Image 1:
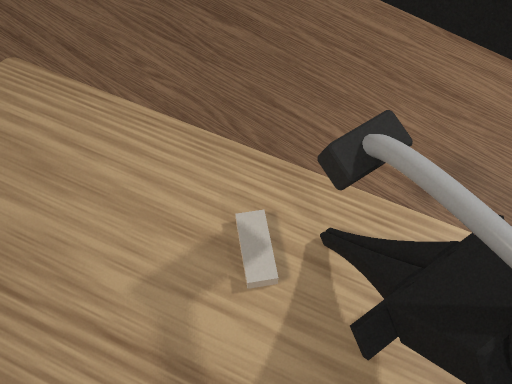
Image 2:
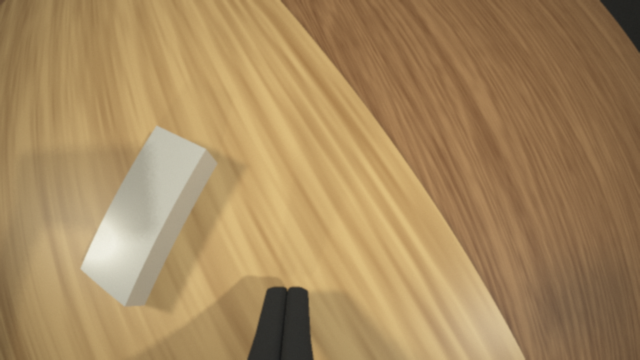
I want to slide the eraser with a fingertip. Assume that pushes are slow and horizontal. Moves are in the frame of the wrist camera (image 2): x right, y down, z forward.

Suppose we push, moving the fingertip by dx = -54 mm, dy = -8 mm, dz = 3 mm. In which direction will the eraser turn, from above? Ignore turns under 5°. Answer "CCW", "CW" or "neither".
CW

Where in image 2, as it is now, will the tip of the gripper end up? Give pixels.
[133, 258]

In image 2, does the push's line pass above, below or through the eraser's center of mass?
Below it
